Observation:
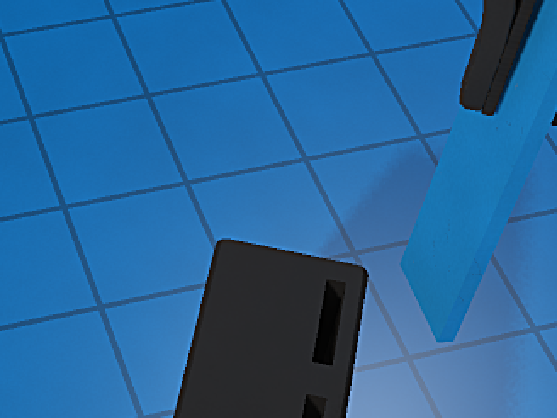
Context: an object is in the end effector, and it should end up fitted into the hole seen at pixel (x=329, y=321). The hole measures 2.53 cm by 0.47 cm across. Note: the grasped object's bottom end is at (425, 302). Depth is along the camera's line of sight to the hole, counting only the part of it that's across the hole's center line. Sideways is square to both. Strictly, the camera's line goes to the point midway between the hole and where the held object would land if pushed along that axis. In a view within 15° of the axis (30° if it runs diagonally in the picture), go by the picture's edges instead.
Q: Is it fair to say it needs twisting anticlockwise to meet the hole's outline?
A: No
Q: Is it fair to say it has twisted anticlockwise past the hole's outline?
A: Yes
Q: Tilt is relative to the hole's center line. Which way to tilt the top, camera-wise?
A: Toward the camera.
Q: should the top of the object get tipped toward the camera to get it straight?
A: yes
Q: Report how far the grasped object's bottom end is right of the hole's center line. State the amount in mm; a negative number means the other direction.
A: +19
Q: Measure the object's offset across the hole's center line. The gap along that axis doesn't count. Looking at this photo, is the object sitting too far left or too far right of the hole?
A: It's sitting too far right.
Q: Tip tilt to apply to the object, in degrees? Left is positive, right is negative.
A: -1.7°
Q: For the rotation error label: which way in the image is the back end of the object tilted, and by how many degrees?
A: Right, 1.7°
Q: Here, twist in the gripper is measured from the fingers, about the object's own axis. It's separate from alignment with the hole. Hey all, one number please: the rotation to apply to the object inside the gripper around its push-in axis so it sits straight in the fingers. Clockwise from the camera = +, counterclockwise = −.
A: 24.8°
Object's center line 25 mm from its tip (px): (458, 223)
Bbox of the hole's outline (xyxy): [312, 278, 346, 366]
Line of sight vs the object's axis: 47.1°
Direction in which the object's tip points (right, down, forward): [-0.09, 0.67, 0.74]
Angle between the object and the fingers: 6.9°
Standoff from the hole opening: 11 mm
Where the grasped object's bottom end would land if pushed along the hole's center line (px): (415, 331)
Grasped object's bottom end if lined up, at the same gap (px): (337, 292)
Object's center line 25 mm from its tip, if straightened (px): (452, 231)
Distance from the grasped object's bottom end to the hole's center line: 20 mm
